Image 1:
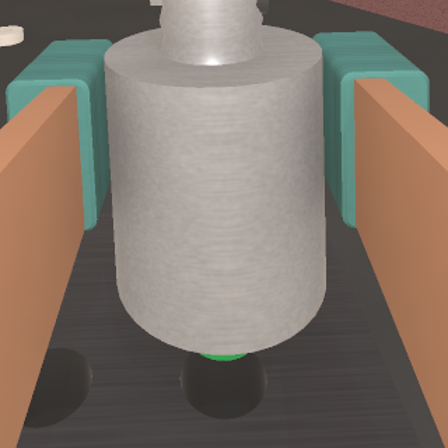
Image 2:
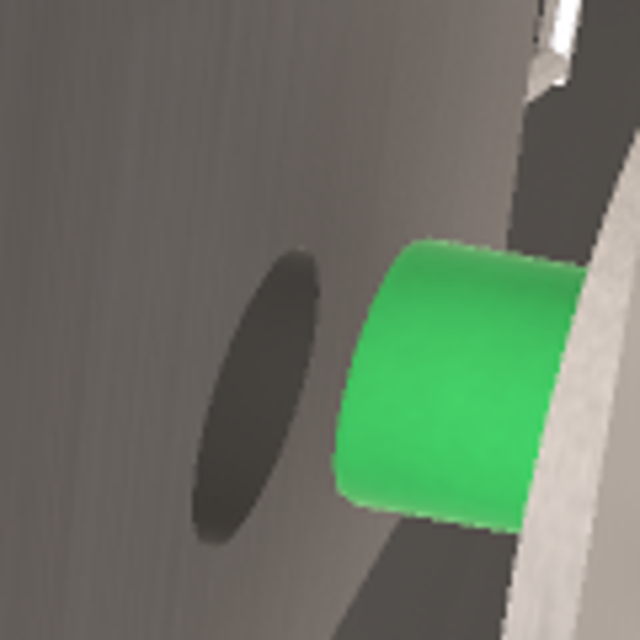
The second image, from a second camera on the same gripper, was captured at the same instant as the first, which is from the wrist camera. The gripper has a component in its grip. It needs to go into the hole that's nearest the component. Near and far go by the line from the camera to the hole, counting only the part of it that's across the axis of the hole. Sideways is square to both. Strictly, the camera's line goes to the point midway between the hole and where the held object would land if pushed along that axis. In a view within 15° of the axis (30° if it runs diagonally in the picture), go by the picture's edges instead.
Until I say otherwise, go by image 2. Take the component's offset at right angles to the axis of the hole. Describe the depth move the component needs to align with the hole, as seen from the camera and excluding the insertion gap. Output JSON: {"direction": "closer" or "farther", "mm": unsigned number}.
{"direction": "closer", "mm": 3.4}
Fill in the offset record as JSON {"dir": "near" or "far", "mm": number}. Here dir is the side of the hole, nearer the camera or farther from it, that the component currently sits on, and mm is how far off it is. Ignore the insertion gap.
{"dir": "far", "mm": 3.4}
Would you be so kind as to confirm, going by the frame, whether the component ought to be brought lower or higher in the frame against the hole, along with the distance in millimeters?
Lower, 2.0 mm
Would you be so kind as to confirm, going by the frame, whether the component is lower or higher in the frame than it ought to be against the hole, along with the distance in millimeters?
Higher, 2.0 mm
